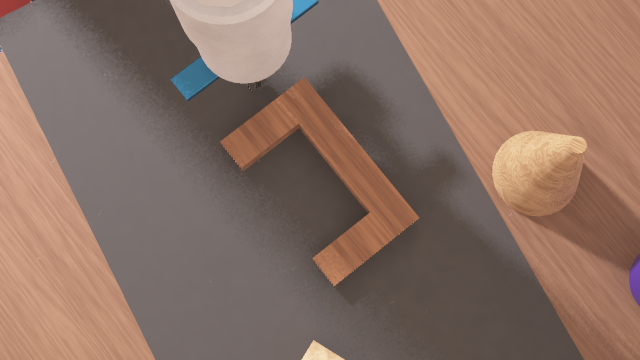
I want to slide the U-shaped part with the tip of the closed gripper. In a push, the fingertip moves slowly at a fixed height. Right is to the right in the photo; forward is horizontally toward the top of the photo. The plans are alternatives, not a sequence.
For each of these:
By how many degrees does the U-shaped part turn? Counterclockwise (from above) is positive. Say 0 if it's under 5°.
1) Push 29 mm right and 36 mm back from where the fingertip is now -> 0
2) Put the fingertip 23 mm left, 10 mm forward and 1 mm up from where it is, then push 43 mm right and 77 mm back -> 9
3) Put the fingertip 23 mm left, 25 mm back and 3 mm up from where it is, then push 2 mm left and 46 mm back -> 14
